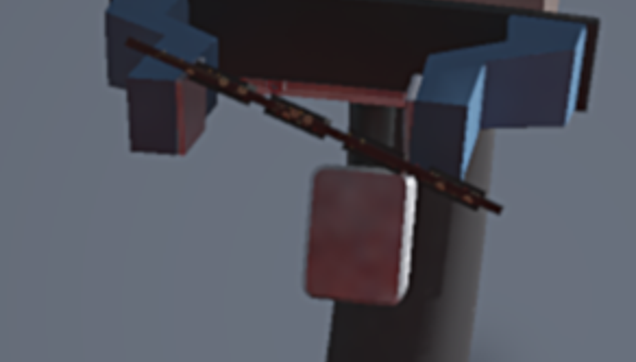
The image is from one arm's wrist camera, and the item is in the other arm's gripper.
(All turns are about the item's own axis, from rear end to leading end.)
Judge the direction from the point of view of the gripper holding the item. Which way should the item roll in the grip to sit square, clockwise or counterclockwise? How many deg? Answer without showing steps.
19 degrees clockwise
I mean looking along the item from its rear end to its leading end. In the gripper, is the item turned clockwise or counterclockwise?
counterclockwise
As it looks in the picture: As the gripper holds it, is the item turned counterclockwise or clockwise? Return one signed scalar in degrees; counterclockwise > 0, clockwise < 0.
-19
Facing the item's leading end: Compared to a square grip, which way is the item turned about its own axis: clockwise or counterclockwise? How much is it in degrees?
19 degrees clockwise
